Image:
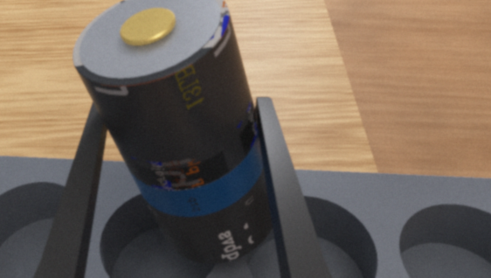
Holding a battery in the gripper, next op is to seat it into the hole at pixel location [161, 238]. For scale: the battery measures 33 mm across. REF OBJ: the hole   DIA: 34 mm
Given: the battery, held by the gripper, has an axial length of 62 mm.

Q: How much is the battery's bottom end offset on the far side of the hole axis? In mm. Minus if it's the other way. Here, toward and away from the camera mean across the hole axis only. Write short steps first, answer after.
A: Tip at (218, 208), hole at (161, 238)
Gap along the axis ≈ 5.9 mm
Pushed straight in, it lands at (219, 221)
Its miss has a component of 8.7 px farther from the camera
Scale that way ≈ 3.11 px/mm
Offset = 8.7 / 3.11 = 2.8 mm
Answer: 2.8
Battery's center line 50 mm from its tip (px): (164, 69)
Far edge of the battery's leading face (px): (209, 163)
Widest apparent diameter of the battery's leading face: 121 px
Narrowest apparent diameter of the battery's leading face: 100 px
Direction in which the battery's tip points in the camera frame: [0.27, 0.75, 0.60]
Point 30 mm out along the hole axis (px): (146, 164)
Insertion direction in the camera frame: [0.09, 0.79, 0.61]
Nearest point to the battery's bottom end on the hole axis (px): (158, 225)
